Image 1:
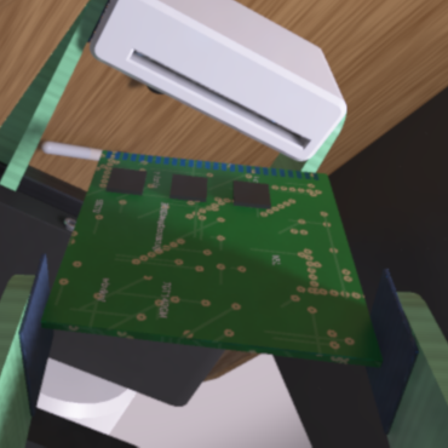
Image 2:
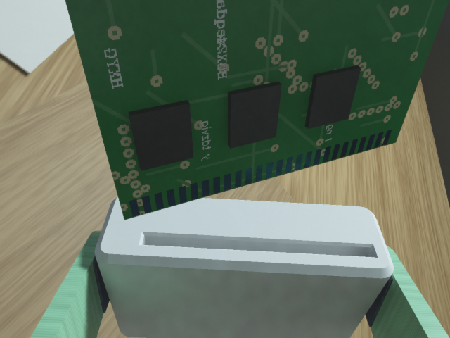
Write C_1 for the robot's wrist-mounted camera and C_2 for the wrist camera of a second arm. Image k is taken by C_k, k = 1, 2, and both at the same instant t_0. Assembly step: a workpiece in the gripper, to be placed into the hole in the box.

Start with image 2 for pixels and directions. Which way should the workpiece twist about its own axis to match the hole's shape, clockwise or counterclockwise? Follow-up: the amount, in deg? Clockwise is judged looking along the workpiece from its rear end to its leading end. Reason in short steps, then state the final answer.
Across its leading end, its midline runs from (128, 216) to (389, 142)
Matched to the hole, that would run from (129, 172) to (421, 177)
So it's rolled about 24° counterclockwise
=> 24 degrees clockwise

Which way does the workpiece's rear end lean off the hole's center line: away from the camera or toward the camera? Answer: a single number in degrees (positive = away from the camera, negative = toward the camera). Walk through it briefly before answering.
Leading end at (273, 175)
20 mm back along its center line: (285, 72)
If it were straight, that would be at (292, 74)
The difference has a component of 1.3 px away from the camera
At about 3.14 px/mm, that's 1.3 / 3.14 = 0.4 mm
Its rear end leans asin(0.4 / 20) = 1° that way, so its leading end points toward the camera
=> 1

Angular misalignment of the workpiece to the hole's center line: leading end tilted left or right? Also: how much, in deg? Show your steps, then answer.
Leading end at (273, 175)
20 mm back along its center line: (285, 72)
If it were straight, that would be at (292, 74)
The difference has a component of 7.9 px left
At about 6.87 px/mm, that's 7.9 / 6.87 = 1.1 mm
Its rear end leans asin(1.1 / 20) = 3° that way, so its leading end points right
=> 3 degrees right

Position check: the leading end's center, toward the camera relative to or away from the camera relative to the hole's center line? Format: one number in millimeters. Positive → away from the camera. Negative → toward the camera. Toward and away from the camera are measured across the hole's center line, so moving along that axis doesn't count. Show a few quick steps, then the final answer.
Image 2: leading end at (273, 175), hole at (258, 244)
Image 1: leading end at (213, 164), hole at (221, 101)
Let g be the gap along the axis, d the offset away from image 2's camera, and s the offset to the right in image 2
s ≈ 0.5 mm
In image 2 it looks 12.9 mm out along the axis: 0.6 g + 0.8 d = 12.9
In image 1 it looks 15.2 mm out along the axis: 0.44 g - 0.63 d + 0.64 s = 15.2
Solving: g = 27.4 mm, d = -4.5 mm
=> -4.5

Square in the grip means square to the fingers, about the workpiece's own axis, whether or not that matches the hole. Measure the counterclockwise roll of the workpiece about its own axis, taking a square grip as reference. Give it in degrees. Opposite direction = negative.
-3
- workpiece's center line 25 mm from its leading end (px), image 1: (212, 221)
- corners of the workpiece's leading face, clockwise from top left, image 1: (105, 149), (323, 172), (322, 178), (105, 155)
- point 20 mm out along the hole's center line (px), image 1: (223, 136)
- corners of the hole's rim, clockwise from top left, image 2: (143, 233), (371, 245), (374, 255), (141, 243)
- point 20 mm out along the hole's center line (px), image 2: (268, 186)
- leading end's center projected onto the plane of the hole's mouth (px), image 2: (257, 260)
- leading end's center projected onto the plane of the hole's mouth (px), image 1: (211, 113)

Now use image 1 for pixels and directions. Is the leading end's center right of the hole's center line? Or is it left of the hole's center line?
left

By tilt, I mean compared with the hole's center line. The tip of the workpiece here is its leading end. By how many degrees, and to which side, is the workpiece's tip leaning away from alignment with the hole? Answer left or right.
2 degrees, right

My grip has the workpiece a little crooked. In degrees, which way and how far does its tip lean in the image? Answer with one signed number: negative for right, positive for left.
-2°
